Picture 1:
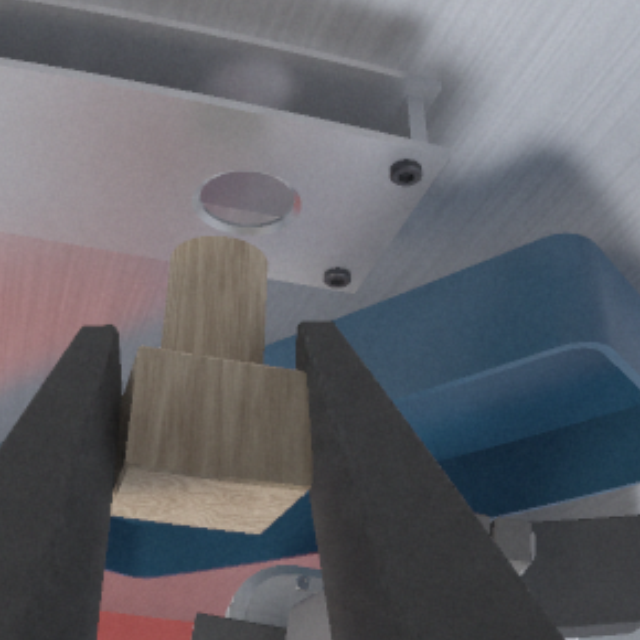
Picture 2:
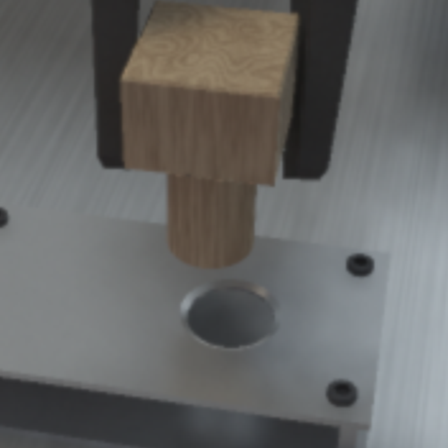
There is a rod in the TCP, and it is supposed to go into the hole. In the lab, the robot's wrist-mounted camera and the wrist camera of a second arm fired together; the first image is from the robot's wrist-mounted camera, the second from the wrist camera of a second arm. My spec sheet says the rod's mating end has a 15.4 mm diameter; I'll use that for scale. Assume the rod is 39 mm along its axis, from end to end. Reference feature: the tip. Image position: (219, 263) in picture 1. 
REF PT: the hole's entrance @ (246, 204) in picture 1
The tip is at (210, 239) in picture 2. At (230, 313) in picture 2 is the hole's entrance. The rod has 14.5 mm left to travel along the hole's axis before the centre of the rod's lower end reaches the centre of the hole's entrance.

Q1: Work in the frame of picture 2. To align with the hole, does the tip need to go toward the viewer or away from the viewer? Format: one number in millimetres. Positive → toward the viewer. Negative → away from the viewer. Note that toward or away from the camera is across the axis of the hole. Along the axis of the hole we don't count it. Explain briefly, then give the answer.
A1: Picture 2: tip at (210, 239), hole at (230, 313)
Picture 1: tip at (219, 263), hole at (246, 204)
Let g be the gap along the axis, d the offset away from picture 2's camera, and s the offset to the right in picture 2
s ≈ -4.0 mm
In picture 2 it looks 12.8 mm out along the axis: 0.73 g + 0.69 d + 0.01 s = 12.8
In picture 1 it looks 9.5 mm out along the axis: 0.8 g - 0.59 d + 0.03 s = 9.5
Solving: g = 14.5 mm, d = 3.3 mm
=> 3.3
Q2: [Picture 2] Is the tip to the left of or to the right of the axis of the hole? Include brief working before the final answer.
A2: Tip at (210, 239), hole at (230, 313)
Gap along the axis ≈ 14.5 mm
Pushed straight in, it lands at (209, 300)
Its miss has a component of 21.7 px to the left
Scale that way ≈ 5.44 px/mm
Offset = 21.7 / 5.44 = 4.0 mm
=> left
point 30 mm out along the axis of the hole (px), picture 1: (237, 363)
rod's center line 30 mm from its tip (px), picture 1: (205, 442)
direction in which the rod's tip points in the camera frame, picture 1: [0.07, -0.85, 0.53]
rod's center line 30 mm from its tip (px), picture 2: (213, 95)
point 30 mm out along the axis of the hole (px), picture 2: (235, 181)
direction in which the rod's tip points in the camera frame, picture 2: [-0.01, 0.73, 0.68]
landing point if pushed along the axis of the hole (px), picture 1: (224, 190)
